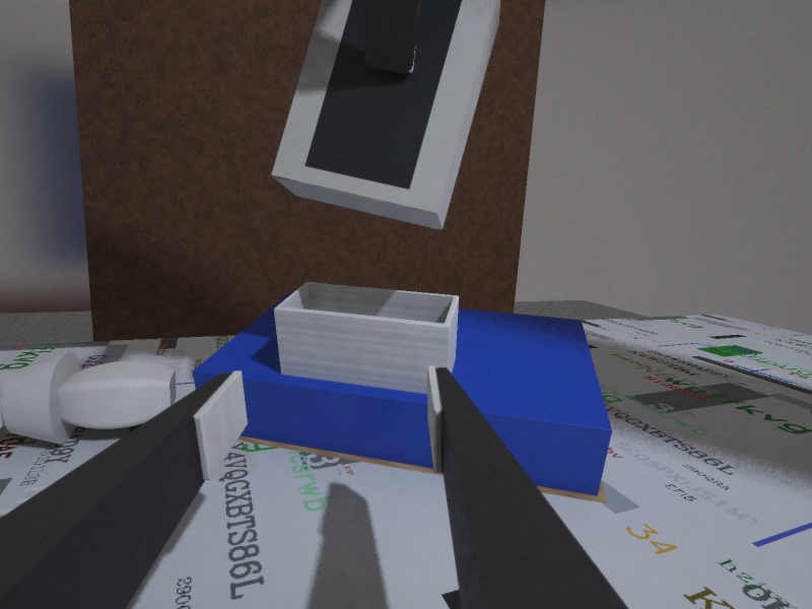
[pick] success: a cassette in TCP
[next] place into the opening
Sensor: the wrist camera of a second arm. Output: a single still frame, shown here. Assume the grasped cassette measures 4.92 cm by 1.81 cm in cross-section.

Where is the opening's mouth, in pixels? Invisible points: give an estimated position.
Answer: (369, 301)
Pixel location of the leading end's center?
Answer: (359, 204)
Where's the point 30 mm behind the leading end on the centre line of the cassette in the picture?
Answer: (386, 108)
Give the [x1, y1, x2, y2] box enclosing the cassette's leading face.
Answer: [273, 177, 440, 230]
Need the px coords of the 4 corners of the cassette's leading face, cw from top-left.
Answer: (273, 177), (435, 214), (440, 230), (296, 195)
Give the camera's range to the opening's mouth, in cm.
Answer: 15.1 cm
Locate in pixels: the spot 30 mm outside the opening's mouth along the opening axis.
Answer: (367, 209)
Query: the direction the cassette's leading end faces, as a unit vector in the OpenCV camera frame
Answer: [-0.27, 0.96, -0.03]
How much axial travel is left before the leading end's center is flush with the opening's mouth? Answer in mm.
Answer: 31.6 mm
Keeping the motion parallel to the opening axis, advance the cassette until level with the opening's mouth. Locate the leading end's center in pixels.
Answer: (362, 302)
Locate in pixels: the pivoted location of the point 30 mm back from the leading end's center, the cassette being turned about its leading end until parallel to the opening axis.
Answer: (355, 93)
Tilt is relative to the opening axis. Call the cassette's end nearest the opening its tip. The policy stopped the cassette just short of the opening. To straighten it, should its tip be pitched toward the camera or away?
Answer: Its tip should be pitched away from the camera.
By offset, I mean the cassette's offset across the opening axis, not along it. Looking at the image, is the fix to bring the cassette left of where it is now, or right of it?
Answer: The fix is to bring it right.
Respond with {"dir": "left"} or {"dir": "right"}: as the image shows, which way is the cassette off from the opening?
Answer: {"dir": "left"}
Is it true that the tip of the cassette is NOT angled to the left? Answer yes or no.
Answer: no
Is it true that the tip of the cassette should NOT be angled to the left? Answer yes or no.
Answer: yes
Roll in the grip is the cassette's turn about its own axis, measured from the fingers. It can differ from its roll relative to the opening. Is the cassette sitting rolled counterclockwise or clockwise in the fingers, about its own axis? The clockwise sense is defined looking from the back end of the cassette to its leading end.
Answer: Clockwise
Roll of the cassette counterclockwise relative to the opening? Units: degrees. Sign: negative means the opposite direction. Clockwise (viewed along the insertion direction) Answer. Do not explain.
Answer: 0
